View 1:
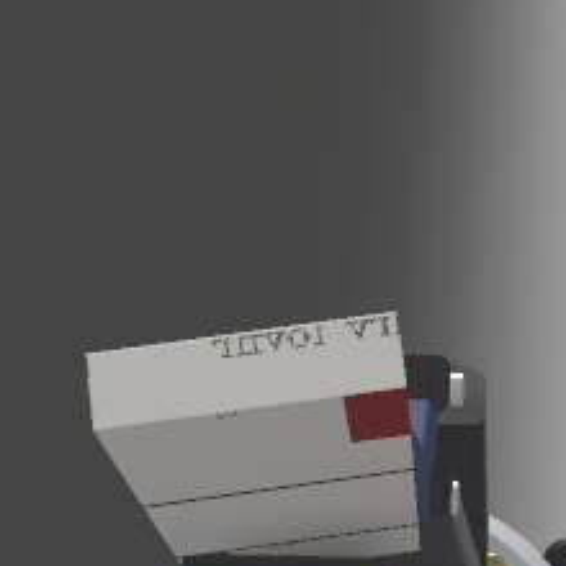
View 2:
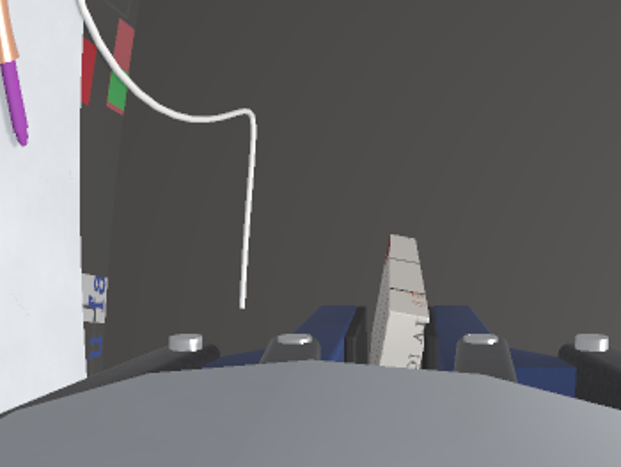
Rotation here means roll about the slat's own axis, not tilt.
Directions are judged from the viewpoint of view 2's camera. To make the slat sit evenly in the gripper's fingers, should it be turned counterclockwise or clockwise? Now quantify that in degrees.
10.8° counterclockwise
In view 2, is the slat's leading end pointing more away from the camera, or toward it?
Away
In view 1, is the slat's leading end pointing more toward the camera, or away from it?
Toward
